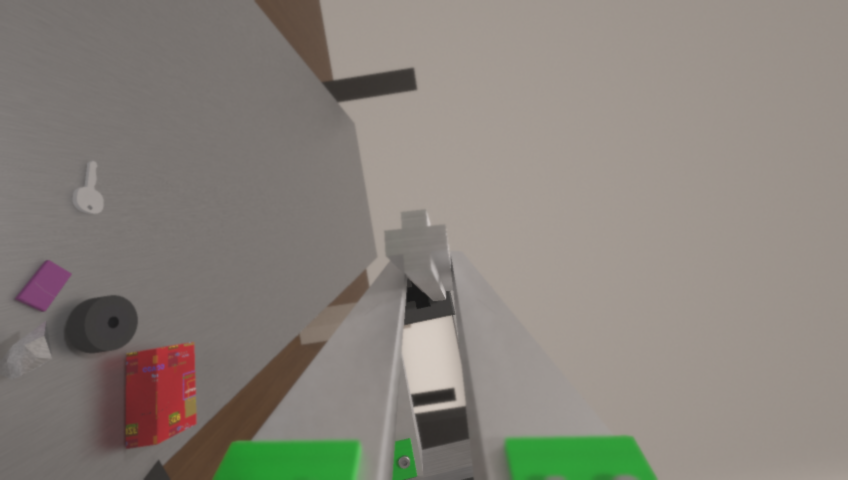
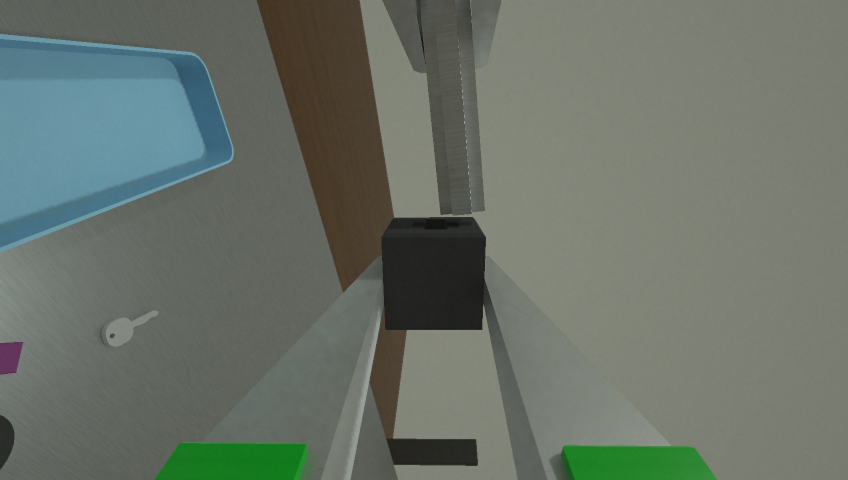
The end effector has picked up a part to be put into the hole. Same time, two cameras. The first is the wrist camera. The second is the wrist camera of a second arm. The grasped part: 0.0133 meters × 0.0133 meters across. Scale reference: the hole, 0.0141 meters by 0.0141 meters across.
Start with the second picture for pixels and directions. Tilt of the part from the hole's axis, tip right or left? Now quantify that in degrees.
6° right
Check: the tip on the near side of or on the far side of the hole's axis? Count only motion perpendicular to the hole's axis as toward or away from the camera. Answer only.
far side
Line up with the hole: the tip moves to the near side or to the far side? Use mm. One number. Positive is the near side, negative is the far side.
+1
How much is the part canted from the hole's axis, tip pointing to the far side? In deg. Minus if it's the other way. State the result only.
-3
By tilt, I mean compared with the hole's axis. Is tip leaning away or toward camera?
toward
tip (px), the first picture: (438, 285)
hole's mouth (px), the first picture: (420, 292)
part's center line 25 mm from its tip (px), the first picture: (434, 277)
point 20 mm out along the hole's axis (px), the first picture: (420, 288)
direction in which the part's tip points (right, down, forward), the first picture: [0.09, 0.25, 0.96]
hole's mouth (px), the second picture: (435, 223)
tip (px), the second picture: (462, 211)
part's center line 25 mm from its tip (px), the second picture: (455, 126)
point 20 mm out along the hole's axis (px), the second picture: (435, 156)
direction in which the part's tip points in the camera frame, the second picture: [0.11, 0.97, 0.21]
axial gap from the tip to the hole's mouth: 4 mm
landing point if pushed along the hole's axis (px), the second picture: (462, 223)
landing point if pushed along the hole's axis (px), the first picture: (438, 286)
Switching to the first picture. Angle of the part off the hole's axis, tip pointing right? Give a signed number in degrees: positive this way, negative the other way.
+6
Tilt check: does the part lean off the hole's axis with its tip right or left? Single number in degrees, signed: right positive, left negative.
+6
